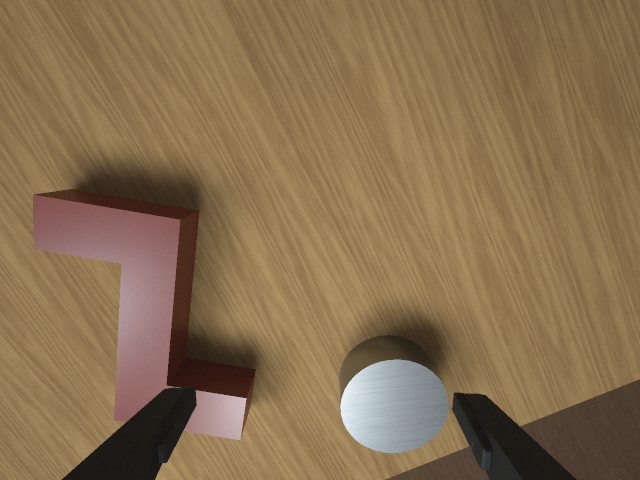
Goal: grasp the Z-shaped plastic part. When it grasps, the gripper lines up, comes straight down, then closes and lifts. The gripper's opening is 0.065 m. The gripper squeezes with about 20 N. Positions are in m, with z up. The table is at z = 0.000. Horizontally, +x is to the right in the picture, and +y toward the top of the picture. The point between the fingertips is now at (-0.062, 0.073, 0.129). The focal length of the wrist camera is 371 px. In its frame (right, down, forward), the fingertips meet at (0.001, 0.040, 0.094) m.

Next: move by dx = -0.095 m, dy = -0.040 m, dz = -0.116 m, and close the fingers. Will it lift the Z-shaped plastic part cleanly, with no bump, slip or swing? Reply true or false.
true

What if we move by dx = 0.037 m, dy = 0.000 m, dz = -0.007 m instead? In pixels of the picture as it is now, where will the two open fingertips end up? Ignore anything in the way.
(339, 381) and (581, 385)

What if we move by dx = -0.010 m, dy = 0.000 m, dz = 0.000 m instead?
(159, 394) and (413, 399)

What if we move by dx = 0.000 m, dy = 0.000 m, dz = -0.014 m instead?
(213, 365) and (436, 369)

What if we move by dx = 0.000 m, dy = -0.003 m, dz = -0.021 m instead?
(220, 361) and (429, 365)
